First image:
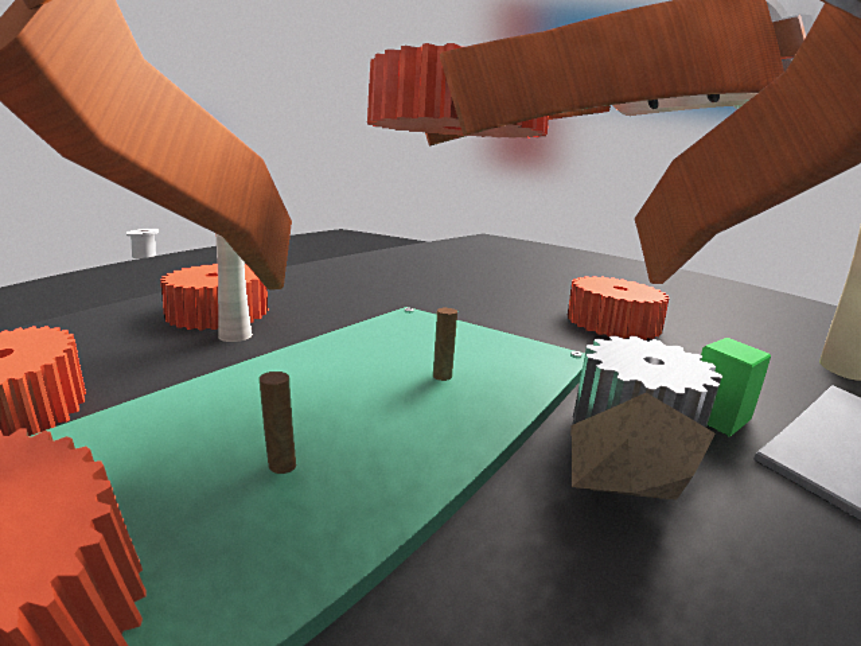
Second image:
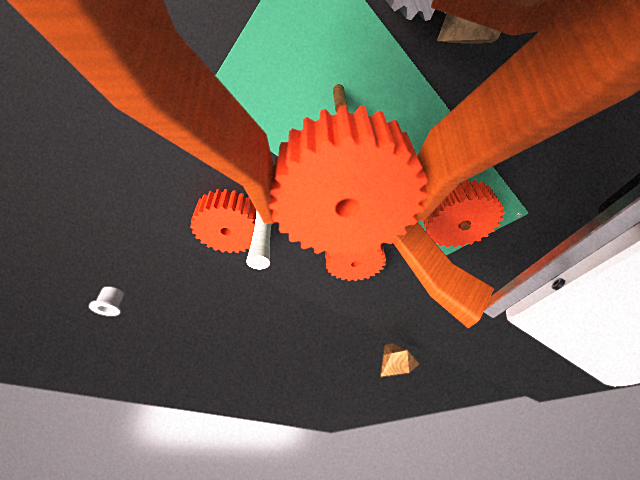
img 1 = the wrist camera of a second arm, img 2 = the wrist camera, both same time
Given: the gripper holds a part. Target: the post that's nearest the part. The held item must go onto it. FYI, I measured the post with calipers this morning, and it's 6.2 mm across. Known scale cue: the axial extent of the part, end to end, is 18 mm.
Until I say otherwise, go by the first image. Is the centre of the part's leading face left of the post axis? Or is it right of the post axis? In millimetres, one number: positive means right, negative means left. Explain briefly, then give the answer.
Leading end at x=457, y=128, post at x=447, y=310
Gap along the axis ≈ 53.1 mm
Pushed straight on, it lands at x=445, y=307
Its miss has a component of 2.0 px left
Scale that way ≈ 3.35 px/mm
Offset = 2.0 / 3.35 = 0.6 mm
=> -0.6
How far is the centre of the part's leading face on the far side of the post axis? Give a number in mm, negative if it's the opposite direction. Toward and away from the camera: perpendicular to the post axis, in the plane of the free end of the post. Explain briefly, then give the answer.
The first image: leading end at x=457, y=128, post at x=447, y=310
The second image: leading end at x=343, y=174, post at x=341, y=108
Let g be the gap along the axis, d the offset away from the first image's camera, and s the offset to the right in the first image
s ≈ -0.6 mm
In the first image it looks 51.9 mm out along the axis: 0.96 g + 0.29 d = 51.9
In the second image it looks -3.4 mm across the axis (right is positive): -0.91 d + 0.41 s = -3.4
Solving: g = 53.0 mm, d = 3.5 mm
=> +3.5
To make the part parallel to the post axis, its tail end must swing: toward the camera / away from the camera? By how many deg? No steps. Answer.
0°
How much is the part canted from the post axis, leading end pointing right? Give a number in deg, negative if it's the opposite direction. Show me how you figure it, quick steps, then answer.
Leading end at x=457, y=128
10 mm back along its center line: x=459, y=94
If it were straight, that would be at x=459, y=94
The difference has a component of 0.0 px right
At about 3.53 px/mm, that's 0.0 / 3.53 = 0.0 mm
Its tail end leans asin(0.0 / 10) = 0° that way
=> 0
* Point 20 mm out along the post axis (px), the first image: x=452, y=243
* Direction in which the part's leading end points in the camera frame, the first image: [-0.05, 0.95, 0.31]
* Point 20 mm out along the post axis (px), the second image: x=344, y=129
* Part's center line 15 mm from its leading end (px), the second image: x=346, y=201
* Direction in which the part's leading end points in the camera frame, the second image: [-0.01, -0.76, 0.65]
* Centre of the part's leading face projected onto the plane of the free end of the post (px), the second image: x=334, y=108
